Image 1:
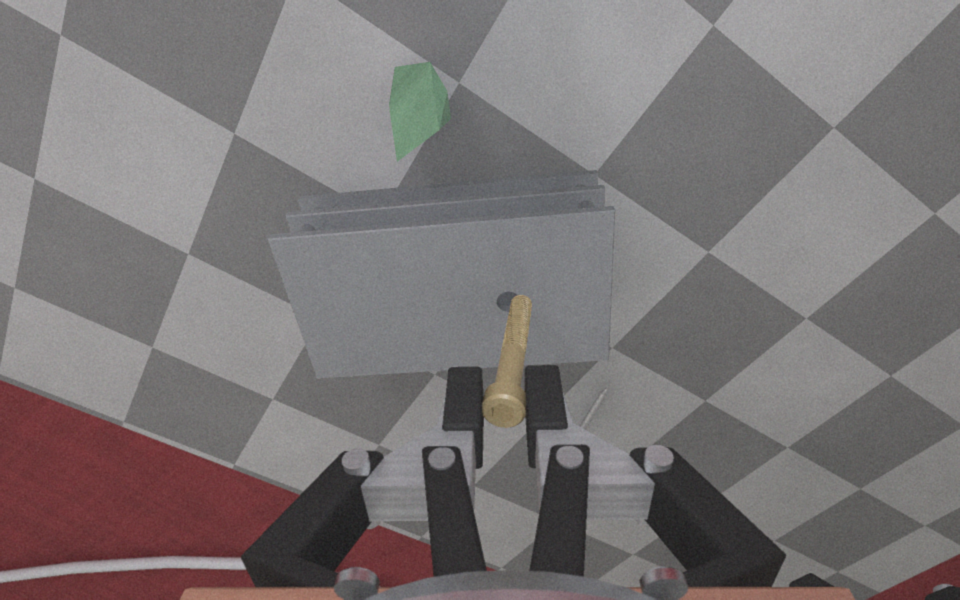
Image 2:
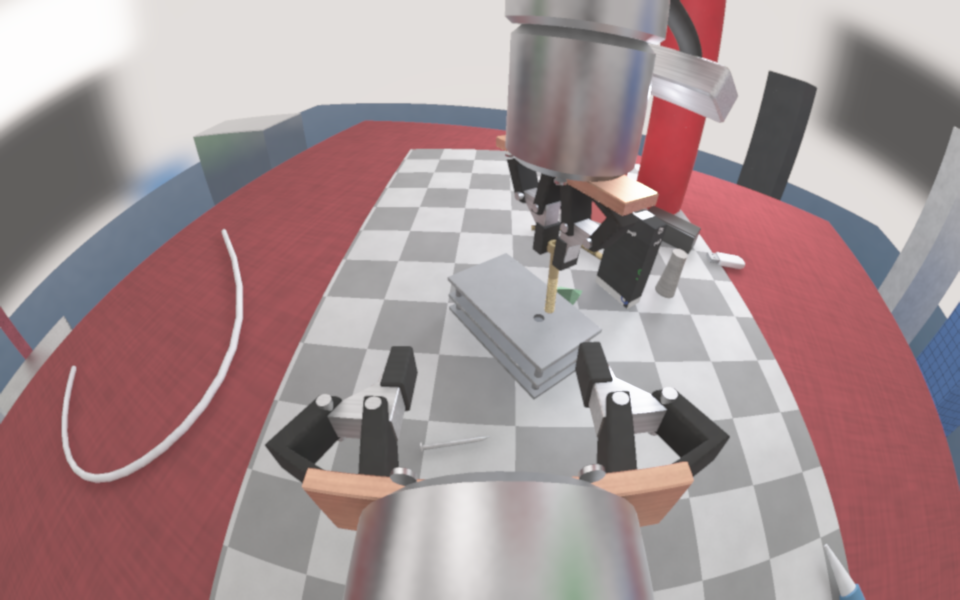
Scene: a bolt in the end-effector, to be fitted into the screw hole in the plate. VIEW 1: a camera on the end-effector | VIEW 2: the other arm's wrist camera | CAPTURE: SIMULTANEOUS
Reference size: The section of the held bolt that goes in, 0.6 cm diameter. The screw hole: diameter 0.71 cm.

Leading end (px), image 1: (521, 303)
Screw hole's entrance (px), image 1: (508, 301)
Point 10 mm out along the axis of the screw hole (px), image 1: (509, 321)
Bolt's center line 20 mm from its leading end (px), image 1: (514, 345)
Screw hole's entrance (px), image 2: (538, 317)
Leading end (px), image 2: (549, 310)
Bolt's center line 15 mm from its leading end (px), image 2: (551, 289)
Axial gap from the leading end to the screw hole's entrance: 7 mm
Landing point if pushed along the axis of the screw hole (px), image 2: (547, 319)
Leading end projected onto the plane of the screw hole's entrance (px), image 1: (520, 290)
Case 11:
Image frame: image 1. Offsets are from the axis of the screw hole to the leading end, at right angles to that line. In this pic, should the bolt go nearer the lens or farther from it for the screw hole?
Farther
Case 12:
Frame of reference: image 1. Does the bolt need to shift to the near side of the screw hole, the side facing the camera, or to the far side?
far
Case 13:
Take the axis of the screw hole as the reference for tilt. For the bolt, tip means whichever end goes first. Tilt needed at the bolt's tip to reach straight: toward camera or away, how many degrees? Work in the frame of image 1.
Toward, 3°
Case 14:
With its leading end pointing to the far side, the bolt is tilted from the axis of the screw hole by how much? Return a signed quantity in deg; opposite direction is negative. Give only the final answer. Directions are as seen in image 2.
-7
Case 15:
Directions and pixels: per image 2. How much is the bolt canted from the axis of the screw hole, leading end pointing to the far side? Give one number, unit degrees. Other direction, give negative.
-7
